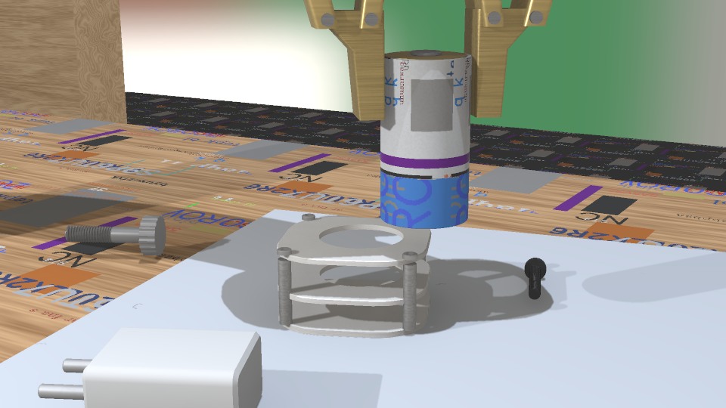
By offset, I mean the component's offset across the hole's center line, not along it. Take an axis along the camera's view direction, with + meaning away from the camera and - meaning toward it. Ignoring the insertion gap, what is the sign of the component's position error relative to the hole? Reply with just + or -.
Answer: -

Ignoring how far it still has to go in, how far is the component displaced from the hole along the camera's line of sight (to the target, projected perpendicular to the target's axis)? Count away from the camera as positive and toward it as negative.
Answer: -19.7 mm

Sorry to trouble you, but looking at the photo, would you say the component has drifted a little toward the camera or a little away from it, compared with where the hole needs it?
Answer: toward

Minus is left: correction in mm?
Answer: -24.3 mm
